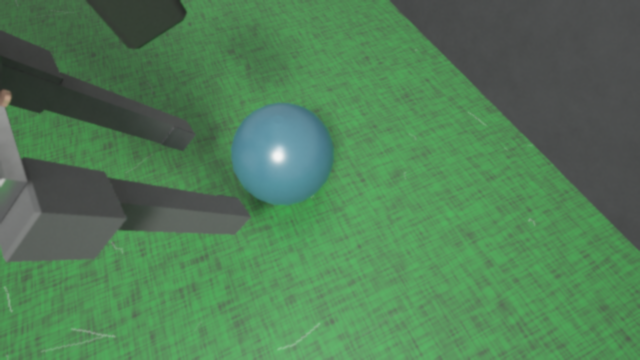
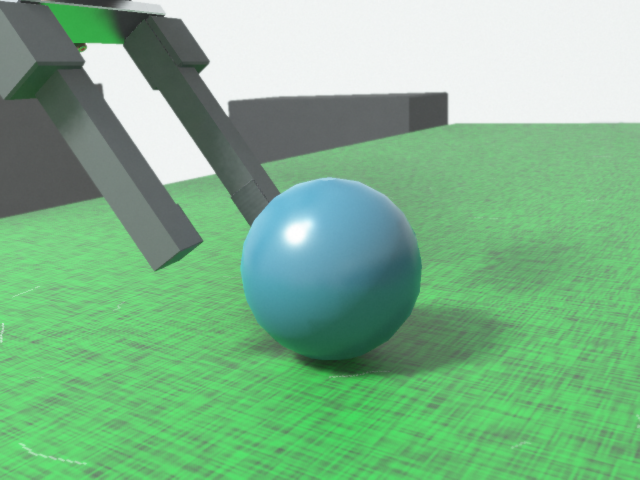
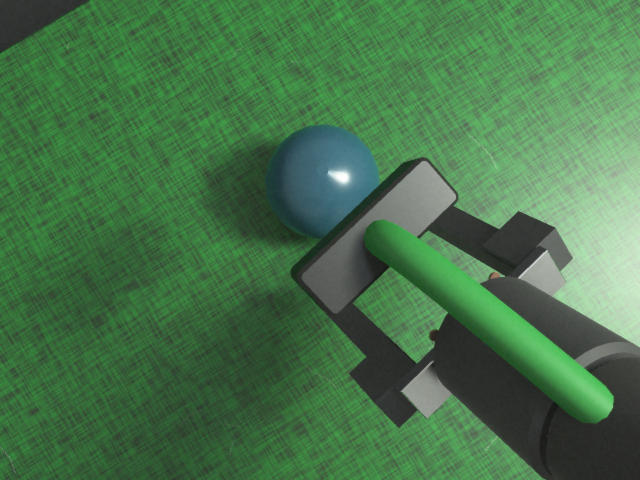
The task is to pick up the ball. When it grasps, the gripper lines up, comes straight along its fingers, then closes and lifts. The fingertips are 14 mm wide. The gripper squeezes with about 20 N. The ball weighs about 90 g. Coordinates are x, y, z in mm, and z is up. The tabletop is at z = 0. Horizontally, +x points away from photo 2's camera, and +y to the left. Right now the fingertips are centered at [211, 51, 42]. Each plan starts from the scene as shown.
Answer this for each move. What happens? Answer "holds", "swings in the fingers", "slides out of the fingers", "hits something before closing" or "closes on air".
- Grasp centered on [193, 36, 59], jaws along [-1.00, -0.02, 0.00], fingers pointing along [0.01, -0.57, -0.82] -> closes on air
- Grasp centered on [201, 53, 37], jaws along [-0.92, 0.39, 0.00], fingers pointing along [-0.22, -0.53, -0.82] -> closes on air
